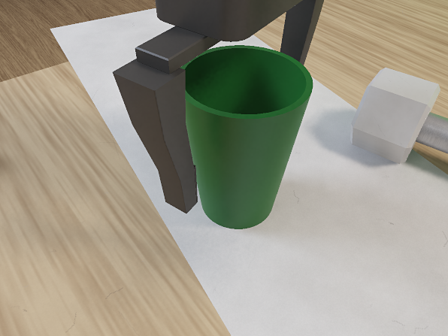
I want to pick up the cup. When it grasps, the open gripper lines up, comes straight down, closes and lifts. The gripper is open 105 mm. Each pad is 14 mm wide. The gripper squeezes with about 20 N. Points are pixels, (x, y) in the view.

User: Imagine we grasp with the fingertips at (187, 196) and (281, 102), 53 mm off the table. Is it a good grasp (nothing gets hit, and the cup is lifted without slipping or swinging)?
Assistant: Yes
